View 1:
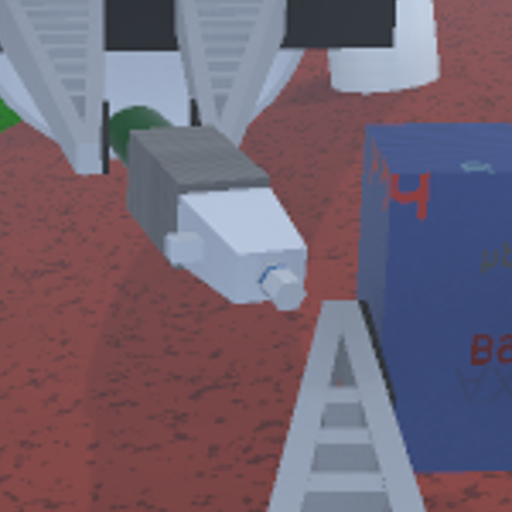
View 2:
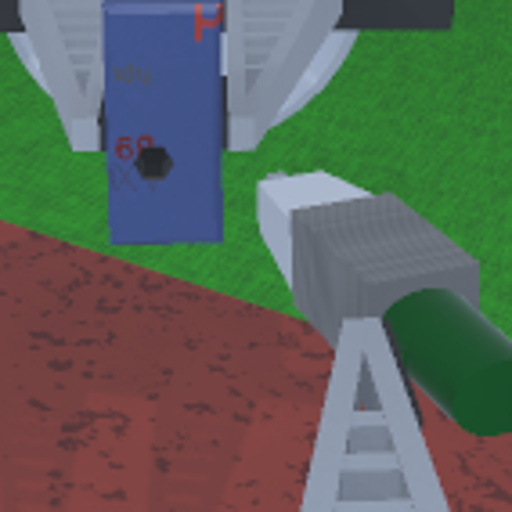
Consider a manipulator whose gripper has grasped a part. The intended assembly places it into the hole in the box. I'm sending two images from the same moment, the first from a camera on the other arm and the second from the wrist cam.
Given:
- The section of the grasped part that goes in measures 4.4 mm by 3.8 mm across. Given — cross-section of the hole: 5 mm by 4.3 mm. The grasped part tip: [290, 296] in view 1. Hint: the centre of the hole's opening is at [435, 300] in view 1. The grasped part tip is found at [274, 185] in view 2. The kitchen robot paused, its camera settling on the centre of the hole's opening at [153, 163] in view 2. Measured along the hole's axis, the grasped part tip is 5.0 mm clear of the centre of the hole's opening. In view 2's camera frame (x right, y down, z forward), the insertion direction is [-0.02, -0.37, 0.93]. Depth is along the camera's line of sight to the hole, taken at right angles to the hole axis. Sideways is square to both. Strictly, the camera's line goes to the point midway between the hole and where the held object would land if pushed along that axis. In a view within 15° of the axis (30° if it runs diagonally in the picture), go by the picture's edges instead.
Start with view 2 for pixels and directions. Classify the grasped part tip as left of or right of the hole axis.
right

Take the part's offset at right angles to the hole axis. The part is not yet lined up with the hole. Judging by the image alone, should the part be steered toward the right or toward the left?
Toward the left

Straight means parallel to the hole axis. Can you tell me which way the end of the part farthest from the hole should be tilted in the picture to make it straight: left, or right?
Left

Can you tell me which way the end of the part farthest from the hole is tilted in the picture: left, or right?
Right

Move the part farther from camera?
No

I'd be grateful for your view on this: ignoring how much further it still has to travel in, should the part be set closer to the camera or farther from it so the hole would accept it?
closer

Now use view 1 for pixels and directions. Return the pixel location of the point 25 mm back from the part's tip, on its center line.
[215, 216]

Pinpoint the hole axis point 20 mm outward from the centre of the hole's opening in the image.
[400, 231]

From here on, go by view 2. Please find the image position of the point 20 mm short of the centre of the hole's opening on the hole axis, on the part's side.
[153, 220]

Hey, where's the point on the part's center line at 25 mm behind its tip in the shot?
[350, 256]

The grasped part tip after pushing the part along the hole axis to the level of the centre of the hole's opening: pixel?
[272, 172]

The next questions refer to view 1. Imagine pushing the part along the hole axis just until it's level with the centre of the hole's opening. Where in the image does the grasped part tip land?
[295, 315]
